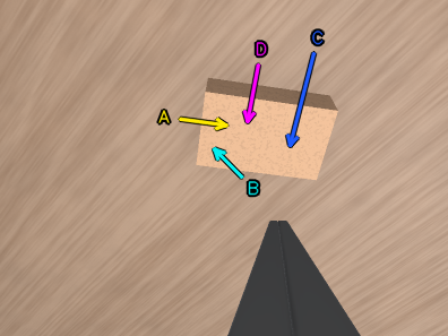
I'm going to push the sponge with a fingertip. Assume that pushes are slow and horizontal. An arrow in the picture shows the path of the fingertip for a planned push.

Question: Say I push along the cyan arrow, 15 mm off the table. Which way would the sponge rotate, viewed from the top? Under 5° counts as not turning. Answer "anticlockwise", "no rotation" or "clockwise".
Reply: clockwise
